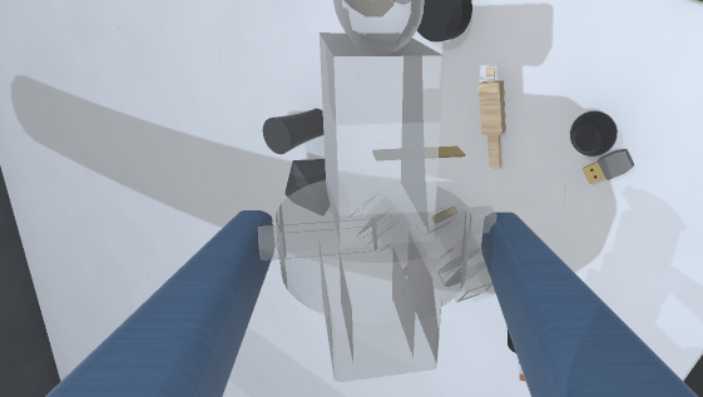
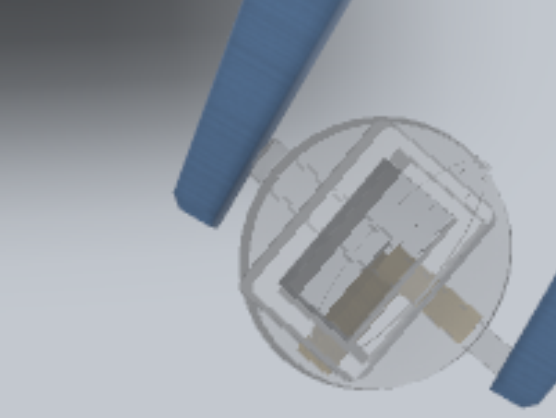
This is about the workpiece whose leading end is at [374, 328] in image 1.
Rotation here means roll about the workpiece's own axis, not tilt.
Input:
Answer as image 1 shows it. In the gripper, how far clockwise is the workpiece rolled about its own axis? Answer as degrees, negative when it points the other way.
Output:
-10
